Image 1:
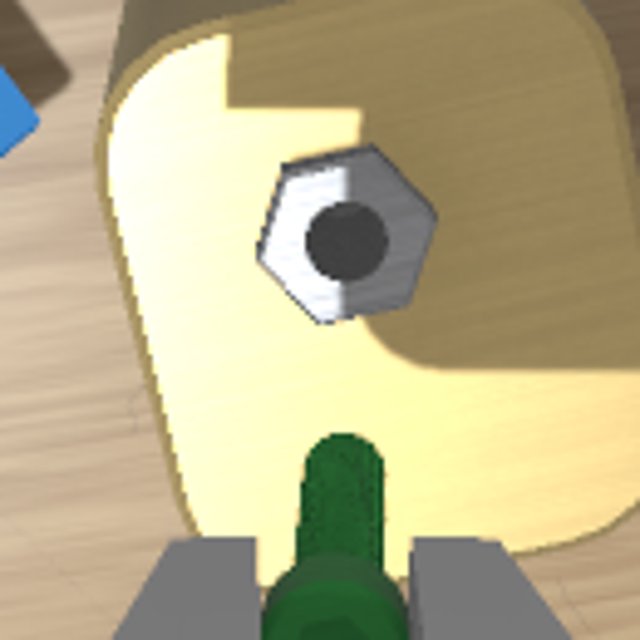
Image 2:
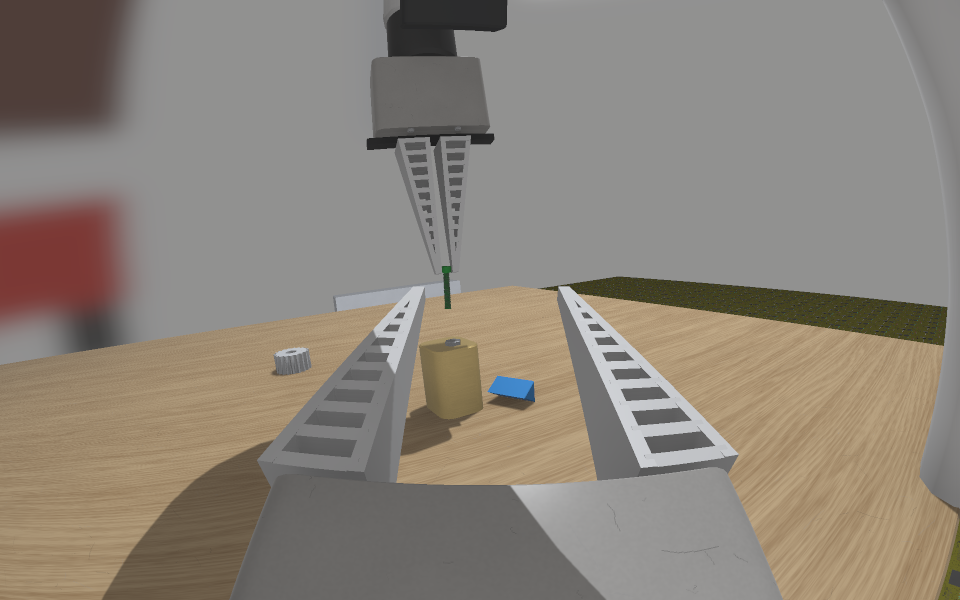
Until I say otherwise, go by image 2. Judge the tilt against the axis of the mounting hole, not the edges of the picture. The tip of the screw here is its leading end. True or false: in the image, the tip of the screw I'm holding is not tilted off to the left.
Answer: False
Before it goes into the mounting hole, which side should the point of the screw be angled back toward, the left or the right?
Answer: It should be angled back toward the right.
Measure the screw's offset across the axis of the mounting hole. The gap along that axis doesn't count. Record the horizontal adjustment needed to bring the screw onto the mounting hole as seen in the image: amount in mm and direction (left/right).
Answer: 1.0 mm right
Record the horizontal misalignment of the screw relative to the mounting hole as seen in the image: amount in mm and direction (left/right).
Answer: 1.0 mm left
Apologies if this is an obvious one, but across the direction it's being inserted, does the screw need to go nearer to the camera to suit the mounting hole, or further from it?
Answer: nearer
